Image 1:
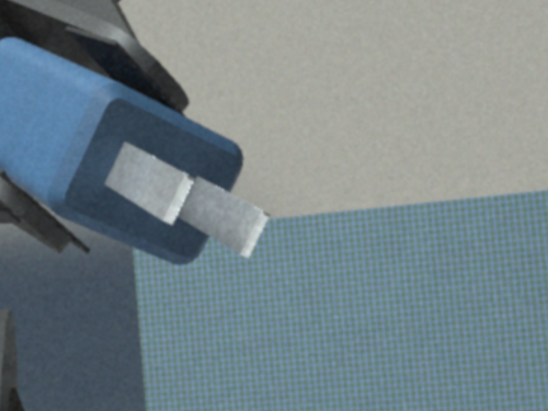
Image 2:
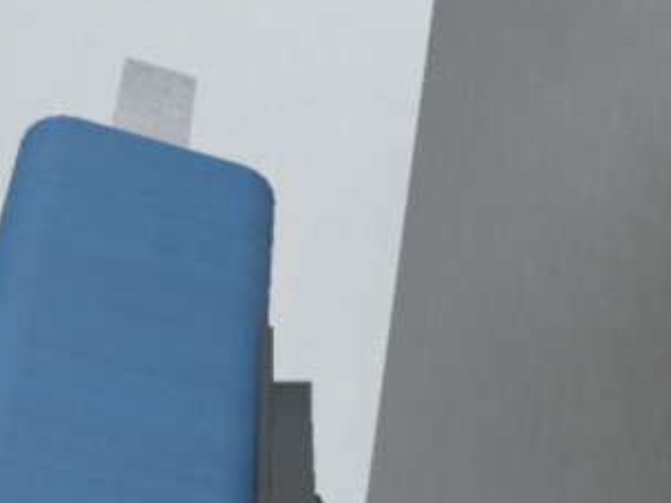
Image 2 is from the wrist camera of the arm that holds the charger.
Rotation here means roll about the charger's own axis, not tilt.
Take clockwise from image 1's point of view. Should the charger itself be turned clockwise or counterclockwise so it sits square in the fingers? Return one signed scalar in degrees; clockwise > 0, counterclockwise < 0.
+18

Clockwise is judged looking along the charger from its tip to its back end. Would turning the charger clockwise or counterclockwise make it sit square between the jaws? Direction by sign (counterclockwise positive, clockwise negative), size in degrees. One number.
-18

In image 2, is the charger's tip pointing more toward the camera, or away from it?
Away
